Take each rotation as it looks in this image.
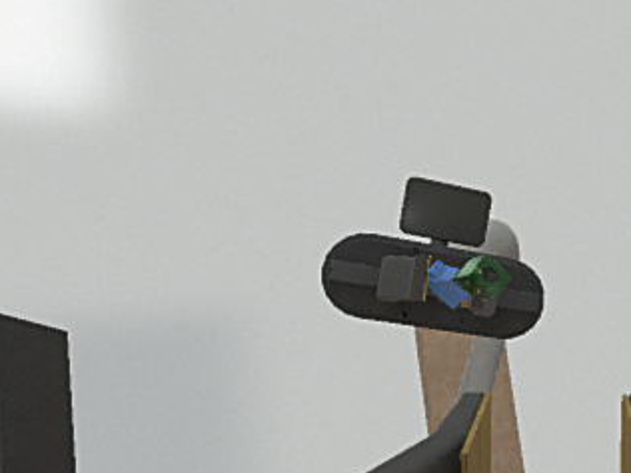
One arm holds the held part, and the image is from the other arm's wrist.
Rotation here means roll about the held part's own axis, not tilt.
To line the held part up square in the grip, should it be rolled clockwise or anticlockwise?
Anticlockwise
